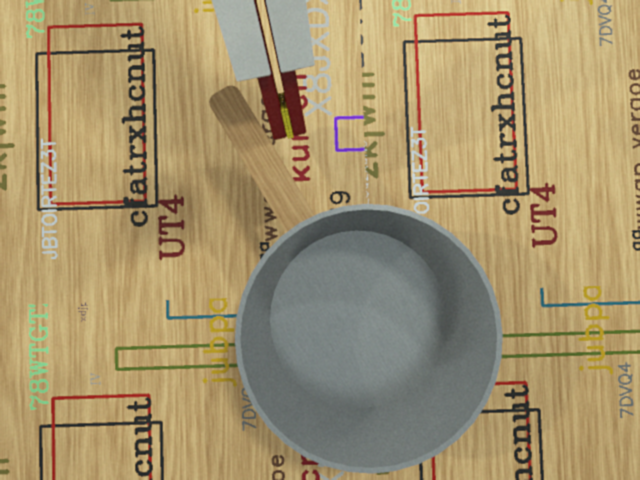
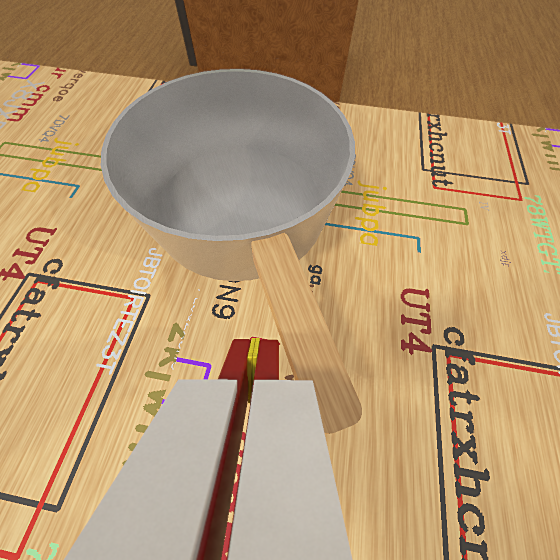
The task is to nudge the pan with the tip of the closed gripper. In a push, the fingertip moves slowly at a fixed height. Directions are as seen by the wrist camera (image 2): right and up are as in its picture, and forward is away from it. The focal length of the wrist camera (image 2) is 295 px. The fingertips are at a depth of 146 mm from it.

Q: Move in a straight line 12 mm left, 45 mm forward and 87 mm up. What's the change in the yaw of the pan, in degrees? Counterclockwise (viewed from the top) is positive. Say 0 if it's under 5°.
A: 0

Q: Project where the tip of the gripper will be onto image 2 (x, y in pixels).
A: (243, 205)

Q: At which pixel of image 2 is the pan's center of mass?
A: (239, 190)

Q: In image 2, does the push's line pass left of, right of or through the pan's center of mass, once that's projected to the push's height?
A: Through it

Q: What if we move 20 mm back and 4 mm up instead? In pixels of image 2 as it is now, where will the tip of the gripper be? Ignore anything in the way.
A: (251, 361)

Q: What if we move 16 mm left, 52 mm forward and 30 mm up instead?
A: (237, 292)

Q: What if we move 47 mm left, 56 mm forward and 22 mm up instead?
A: (193, 305)

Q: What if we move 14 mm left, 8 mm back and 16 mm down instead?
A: (224, 396)
